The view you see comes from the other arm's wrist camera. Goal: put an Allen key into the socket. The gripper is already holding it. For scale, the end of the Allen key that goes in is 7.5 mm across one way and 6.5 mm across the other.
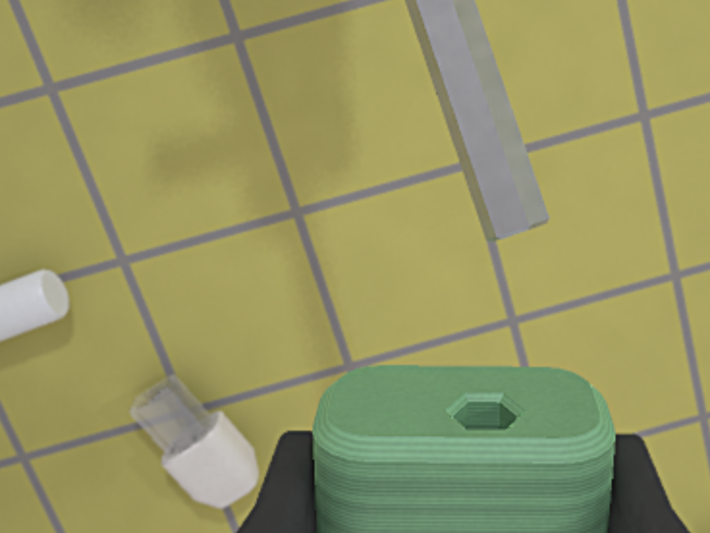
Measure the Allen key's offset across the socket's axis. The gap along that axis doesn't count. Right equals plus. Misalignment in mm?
3 mm
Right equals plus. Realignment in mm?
-3 mm
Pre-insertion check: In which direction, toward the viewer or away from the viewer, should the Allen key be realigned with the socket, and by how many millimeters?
Away from the viewer, 7 mm
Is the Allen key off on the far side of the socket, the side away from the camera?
No
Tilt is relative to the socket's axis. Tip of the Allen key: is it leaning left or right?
Right.
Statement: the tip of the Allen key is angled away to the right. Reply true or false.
true
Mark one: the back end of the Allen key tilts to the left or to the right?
left
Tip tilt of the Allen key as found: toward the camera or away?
As found, the tip is tilted 18.9° toward the camera.
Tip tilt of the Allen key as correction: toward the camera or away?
As correction, the tip should be tilted 18.9° away from the camera.
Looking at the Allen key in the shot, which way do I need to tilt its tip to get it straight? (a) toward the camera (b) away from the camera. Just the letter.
b
